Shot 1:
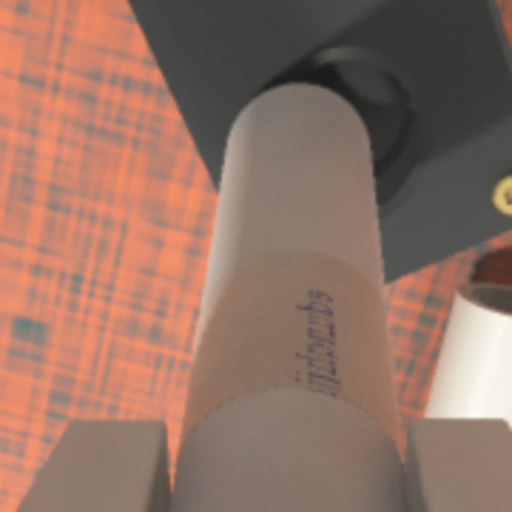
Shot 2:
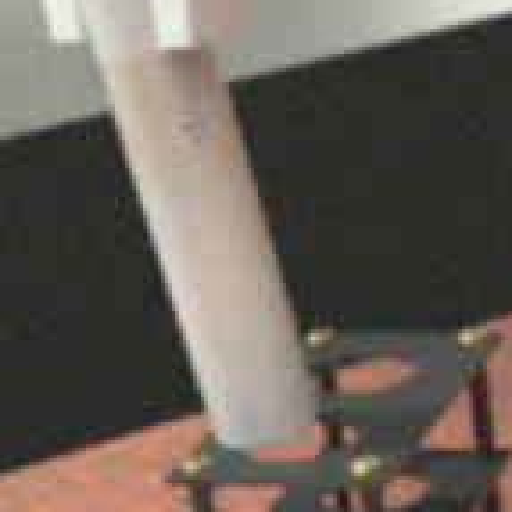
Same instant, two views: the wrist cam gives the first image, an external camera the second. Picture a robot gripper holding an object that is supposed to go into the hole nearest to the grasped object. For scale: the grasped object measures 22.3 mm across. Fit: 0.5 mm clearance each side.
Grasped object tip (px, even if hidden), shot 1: (298,155)
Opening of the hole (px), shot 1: (345,141)
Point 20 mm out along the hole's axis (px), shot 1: (351,166)
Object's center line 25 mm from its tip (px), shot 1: (296,222)
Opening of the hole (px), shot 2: (300,436)
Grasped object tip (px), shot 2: (268,425)
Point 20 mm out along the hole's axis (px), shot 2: (287,346)
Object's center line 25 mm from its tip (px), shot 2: (236,321)
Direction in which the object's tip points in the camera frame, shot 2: [0.28, 0.86, 0.44]
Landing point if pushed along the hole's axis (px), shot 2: (269,434)
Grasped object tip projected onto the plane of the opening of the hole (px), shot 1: (298,153)
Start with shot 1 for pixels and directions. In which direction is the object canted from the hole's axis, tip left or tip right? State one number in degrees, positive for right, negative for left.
1
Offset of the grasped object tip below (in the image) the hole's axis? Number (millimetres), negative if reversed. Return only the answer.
1.9
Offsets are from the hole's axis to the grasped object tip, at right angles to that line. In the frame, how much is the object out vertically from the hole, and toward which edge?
1.9 mm, toward the bottom edge
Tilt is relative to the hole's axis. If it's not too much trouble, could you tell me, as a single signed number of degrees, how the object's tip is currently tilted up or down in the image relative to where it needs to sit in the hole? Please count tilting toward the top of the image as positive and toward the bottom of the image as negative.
+10°
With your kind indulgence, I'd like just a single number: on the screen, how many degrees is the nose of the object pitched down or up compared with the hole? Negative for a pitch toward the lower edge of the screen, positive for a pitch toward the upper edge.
+10°
